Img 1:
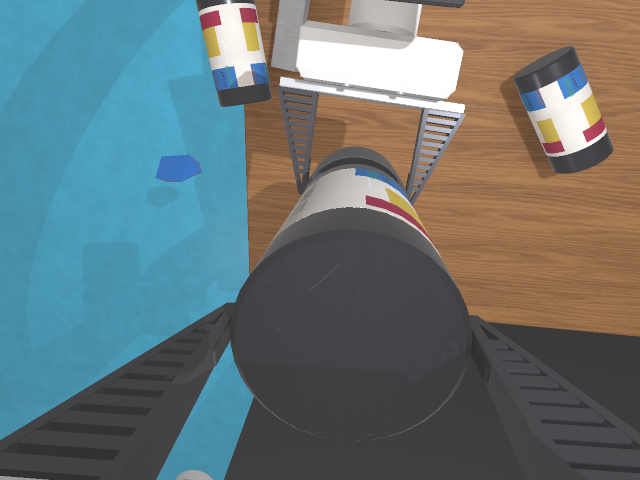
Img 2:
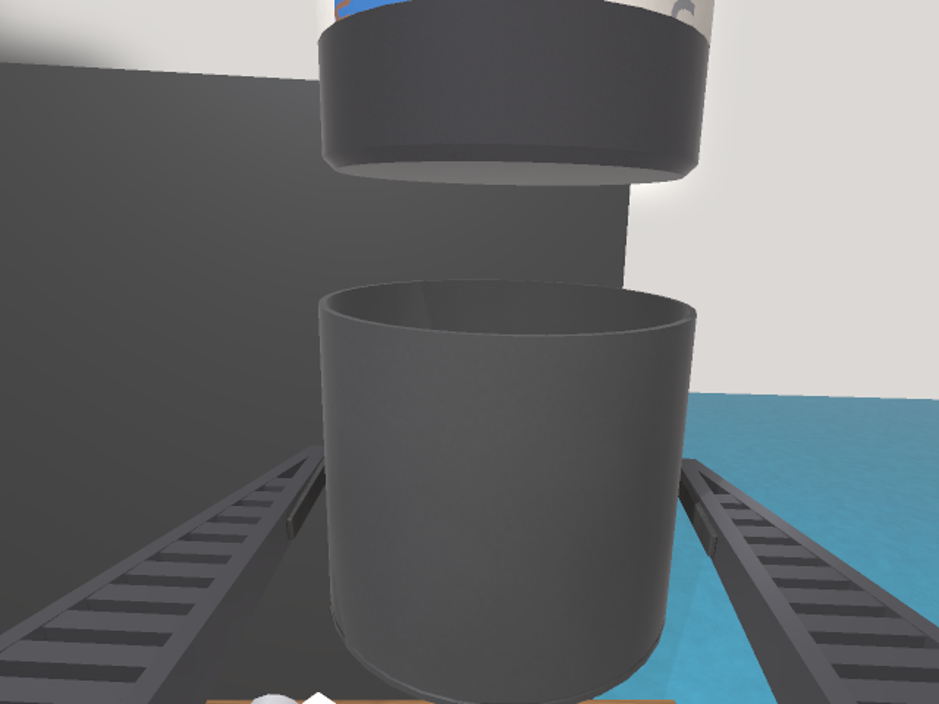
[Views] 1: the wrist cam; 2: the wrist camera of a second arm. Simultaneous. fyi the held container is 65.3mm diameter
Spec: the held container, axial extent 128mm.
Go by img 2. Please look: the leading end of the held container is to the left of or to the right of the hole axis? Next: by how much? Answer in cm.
0.0 cm
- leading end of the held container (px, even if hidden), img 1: (353, 220)
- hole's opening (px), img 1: (353, 211)
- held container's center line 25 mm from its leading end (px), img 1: (353, 233)
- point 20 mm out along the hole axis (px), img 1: (353, 219)
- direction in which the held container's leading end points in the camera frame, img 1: [0.07, -0.30, 0.95]
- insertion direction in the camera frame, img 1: [0.07, -0.30, 0.95]
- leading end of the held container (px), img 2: (508, 176)
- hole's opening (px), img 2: (505, 299)
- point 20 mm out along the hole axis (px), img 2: (509, 191)
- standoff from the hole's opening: 2.3 cm
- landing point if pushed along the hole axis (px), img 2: (504, 299)
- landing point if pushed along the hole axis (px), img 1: (354, 211)
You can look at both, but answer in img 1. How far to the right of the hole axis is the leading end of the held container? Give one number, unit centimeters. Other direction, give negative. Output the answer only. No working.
0.0
